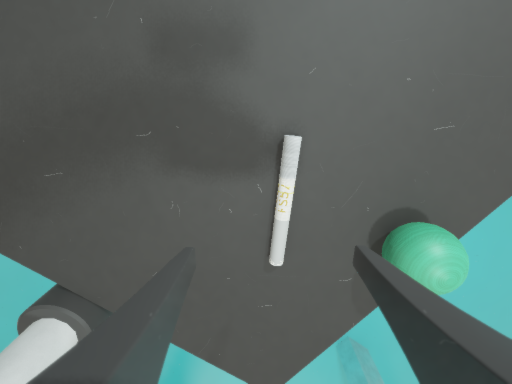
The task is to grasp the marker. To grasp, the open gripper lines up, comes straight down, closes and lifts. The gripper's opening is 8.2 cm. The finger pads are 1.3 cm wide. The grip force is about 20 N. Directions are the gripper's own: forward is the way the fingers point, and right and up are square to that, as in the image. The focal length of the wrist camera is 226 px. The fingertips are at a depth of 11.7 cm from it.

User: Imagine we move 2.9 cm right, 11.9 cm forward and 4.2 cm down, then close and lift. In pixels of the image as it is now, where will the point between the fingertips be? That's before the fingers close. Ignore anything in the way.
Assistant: (291, 224)

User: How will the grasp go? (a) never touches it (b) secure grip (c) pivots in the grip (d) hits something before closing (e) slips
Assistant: b

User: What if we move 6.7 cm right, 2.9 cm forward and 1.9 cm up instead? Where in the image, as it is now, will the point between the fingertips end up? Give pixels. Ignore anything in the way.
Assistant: (380, 200)

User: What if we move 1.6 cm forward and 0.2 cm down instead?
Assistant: (272, 241)
